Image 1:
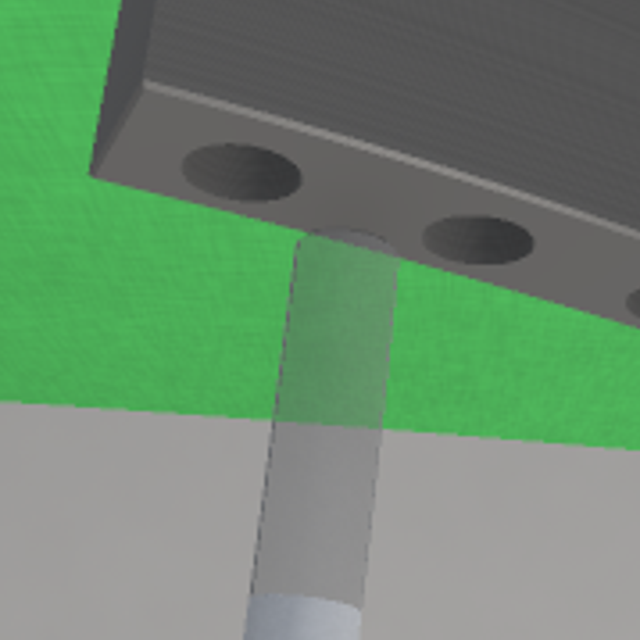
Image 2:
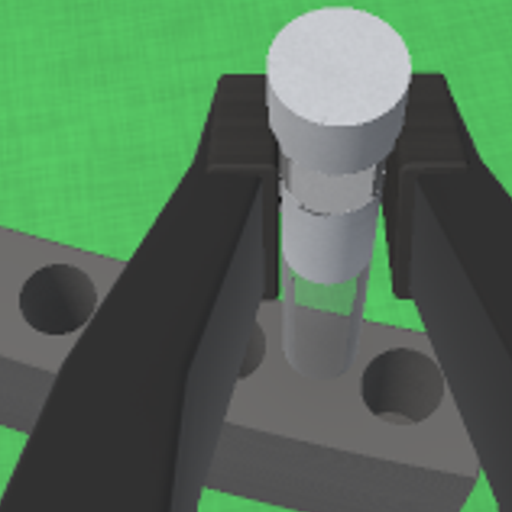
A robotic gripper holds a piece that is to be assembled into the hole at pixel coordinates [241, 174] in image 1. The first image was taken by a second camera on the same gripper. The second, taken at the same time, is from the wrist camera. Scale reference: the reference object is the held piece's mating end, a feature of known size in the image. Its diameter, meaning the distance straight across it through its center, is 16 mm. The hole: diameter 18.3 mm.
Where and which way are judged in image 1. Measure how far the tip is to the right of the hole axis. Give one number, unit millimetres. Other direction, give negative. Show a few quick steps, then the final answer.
Tip at (347, 248), hole at (241, 174)
Gap along the axis ≈ 6.3 mm
Pushed straight in, it lands at (350, 212)
Its miss has a component of 112.9 px right
Scale that way ≈ 6.58 px/mm
Offset = 112.9 / 6.58 = 17.2 mm
Answer: +17.2

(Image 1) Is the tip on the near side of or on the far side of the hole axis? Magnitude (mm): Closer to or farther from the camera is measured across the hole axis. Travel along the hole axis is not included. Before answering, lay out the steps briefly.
Image 1: tip at (347, 248), hole at (241, 174)
Image 2: tip at (320, 347), hole at (402, 386)
Let g be the gap along the axis, d the offset away from image 1's camera, and s the offset to the right in image 1
s ≈ 17.2 mm
In image 1 it looks 9.2 mm out along the axis: 0.88 g + 0.47 d - 0.02 s = 9.2
In image 2 it looks 4.9 mm out along the axis: 0.32 g + 0.9 d - 0.29 s = 4.9
Solving: g = 6.1 mm, d = 8.8 mm
Answer: Far side, 8.8 mm

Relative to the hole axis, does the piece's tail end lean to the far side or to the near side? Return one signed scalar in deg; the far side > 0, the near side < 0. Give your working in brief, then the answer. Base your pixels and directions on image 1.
If it were straight, the piece would be seen about 65° from end-on
It's seen about 64° from end-on
Its tail end leans 65 - 64 = 1° to the near side, so its tip points to the far side
Answer: -1

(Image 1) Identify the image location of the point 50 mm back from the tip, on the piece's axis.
(310, 566)

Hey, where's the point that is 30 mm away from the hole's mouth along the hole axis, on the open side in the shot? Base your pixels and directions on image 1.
(217, 361)

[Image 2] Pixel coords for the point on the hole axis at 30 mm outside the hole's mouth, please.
(412, 339)

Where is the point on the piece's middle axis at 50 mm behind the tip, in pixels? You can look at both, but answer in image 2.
(327, 255)

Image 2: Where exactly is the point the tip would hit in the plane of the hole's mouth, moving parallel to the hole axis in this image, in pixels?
(320, 356)

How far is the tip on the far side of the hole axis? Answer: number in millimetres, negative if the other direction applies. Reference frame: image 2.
+5.2

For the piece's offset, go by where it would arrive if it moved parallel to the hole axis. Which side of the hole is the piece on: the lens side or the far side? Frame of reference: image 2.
the far side

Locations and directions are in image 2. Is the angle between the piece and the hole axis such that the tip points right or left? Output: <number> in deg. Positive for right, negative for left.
-1

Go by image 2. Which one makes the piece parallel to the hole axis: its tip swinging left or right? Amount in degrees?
Right, 1°

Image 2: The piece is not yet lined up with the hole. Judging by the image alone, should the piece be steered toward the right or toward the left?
Toward the right
